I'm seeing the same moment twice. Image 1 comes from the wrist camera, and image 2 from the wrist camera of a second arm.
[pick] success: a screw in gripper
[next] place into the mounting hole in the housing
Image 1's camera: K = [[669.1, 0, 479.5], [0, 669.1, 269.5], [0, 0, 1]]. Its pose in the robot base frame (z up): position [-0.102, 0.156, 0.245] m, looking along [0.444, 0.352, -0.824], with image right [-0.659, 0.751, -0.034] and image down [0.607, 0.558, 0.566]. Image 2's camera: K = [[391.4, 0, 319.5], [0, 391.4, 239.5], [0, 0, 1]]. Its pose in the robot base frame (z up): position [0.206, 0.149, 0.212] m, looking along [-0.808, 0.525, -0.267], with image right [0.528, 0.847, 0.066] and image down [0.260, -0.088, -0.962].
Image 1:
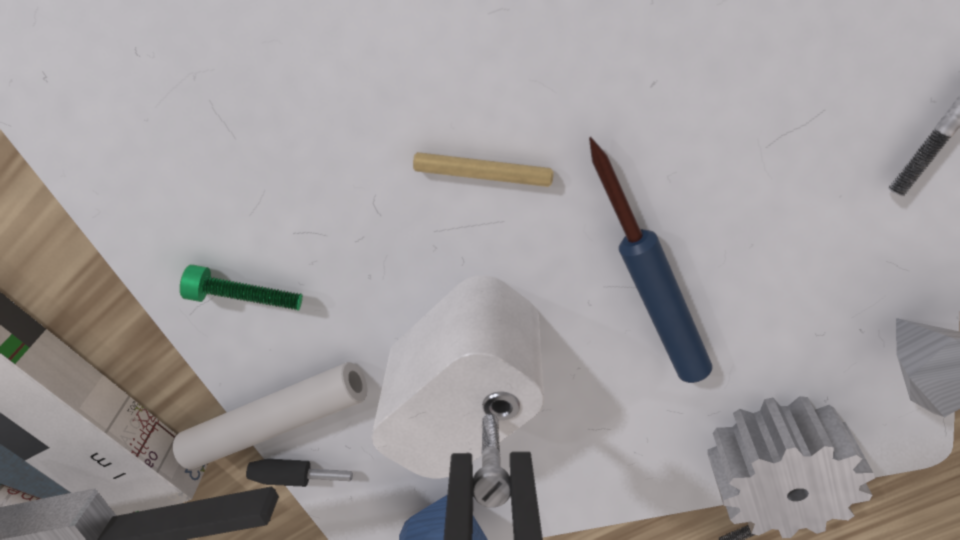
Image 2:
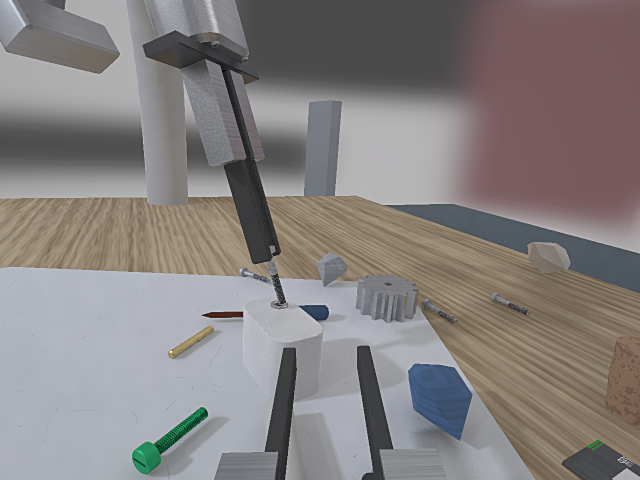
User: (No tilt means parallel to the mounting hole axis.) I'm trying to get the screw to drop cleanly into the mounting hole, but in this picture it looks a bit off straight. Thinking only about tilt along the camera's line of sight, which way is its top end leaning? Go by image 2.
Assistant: Away from the camera
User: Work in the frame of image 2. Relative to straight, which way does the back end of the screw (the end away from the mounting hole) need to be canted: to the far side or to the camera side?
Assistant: Camera side
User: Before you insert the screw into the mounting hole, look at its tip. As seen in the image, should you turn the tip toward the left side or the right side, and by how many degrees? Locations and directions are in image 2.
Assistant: The left side, 18 degrees
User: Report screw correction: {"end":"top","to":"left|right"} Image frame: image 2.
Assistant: {"end":"top","to":"right"}
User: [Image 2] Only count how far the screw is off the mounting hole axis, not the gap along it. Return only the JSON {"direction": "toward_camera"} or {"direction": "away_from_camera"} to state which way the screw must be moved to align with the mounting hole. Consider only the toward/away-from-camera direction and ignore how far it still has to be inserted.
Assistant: {"direction": "away_from_camera"}
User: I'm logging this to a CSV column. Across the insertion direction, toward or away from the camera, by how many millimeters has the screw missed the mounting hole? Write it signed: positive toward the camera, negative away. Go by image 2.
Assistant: 4.1
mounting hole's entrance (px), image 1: (501,408)
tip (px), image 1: (490,420)
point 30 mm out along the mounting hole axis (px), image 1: (500,494)
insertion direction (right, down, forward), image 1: [0.03, -0.57, 0.82]
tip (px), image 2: (282,303)
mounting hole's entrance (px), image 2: (279,303)
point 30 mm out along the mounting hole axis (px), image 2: (281,257)
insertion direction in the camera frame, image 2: [-0.07, 0.96, 0.27]
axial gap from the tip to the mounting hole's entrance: 1.9 mm
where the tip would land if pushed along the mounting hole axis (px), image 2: (282,306)
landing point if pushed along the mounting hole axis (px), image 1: (490,416)
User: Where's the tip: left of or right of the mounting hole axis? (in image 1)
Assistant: left
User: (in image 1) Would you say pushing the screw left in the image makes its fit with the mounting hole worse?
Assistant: Yes
